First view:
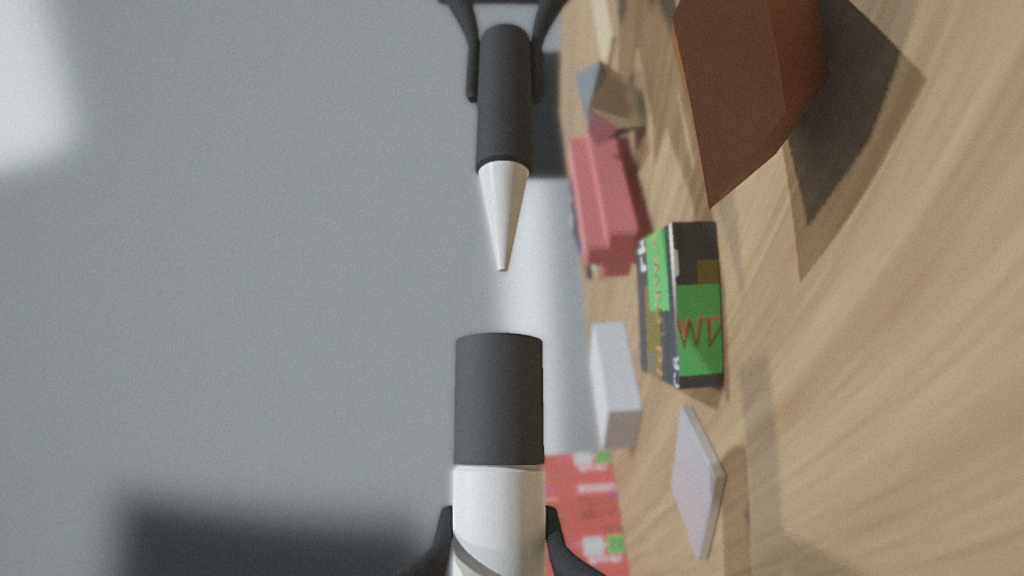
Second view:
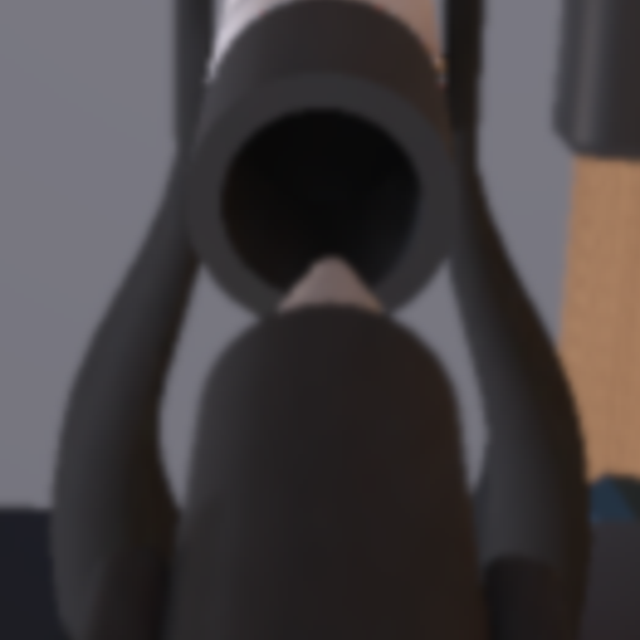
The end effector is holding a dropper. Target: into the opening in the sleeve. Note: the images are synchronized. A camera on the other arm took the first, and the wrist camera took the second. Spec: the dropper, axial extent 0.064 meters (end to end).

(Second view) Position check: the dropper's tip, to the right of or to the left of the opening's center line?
right
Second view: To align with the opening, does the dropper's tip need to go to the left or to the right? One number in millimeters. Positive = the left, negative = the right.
1
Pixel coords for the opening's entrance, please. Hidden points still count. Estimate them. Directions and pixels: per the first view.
(499, 342)
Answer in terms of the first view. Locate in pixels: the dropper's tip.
(503, 270)
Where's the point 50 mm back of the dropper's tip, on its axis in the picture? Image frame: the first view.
(504, 78)
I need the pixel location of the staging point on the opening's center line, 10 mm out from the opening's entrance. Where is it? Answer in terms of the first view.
(499, 293)
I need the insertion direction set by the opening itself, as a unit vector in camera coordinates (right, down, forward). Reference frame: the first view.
[0.00, 0.95, -0.32]
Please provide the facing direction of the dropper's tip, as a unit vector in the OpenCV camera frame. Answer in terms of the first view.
[0.00, 0.95, -0.32]
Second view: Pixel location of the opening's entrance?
(321, 204)
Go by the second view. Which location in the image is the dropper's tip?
(331, 278)
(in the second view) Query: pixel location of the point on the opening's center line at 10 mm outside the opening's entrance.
(319, 252)
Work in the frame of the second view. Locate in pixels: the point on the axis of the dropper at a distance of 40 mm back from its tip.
(327, 560)
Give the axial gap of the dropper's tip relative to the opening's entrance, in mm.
15 mm
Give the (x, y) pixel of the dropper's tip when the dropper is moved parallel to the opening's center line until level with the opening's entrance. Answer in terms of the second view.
(333, 205)
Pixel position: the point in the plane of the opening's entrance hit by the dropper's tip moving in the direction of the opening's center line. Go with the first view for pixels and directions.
(503, 342)
